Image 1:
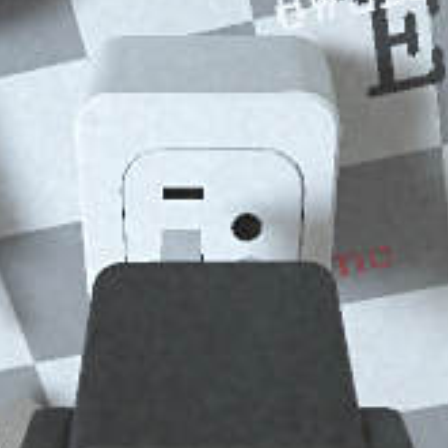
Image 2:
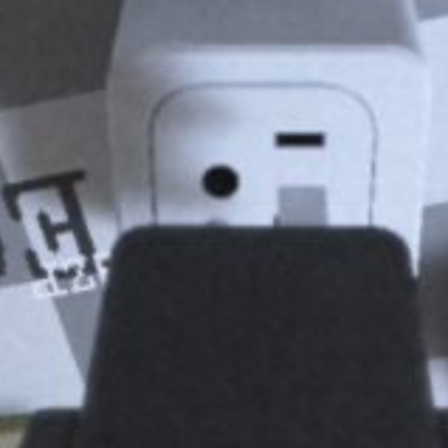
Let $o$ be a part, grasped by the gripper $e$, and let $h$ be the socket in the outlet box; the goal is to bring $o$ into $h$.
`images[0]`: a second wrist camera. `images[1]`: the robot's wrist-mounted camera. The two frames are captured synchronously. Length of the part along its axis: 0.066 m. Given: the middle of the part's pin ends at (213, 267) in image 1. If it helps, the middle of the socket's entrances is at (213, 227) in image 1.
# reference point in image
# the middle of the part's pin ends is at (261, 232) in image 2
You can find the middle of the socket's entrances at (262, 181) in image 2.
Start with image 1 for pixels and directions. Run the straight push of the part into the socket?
Yes. It's lined up and straight, so push it straight in.
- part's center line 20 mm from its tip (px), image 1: (214, 333)
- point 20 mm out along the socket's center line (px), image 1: (213, 286)
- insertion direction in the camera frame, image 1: [0.00, -0.63, 0.78]
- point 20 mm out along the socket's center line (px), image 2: (262, 253)
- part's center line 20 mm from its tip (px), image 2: (260, 314)
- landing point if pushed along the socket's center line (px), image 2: (261, 183)
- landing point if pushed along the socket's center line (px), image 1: (213, 226)
